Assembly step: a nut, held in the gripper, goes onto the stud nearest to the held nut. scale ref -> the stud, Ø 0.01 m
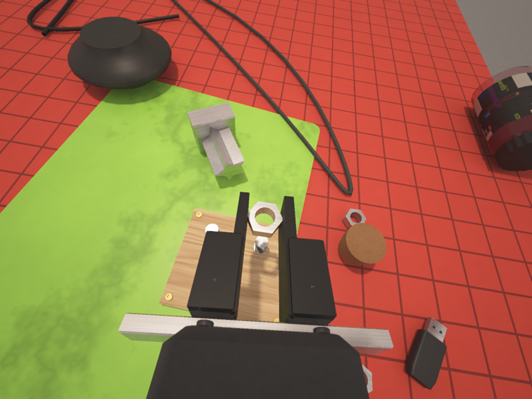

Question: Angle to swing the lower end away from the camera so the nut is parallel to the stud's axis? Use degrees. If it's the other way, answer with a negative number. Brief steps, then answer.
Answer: If it were straight, the nut would be seen about 20° from end-on
It's seen about 20° from end-on
Its tail end leans 20 - 20 = 0°
Final answer: 0
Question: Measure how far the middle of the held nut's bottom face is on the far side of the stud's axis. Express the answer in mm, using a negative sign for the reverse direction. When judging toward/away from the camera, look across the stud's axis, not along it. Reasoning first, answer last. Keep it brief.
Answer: Lower end at (263, 222), stud at (262, 241)
Gap along the axis ≈ 44.1 mm
Pushed straight on, it lands at (258, 243)
Its miss has a component of 3.2 px closer to the camera
Scale that way ≈ 1.36 px/mm
Offset = 3.2 / 1.36 = 2.4 mm
Final answer: -2.4
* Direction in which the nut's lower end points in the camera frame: [-0.09, 0.43, 0.90]
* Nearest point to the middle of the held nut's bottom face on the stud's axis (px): (267, 219)
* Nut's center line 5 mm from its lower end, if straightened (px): (264, 219)
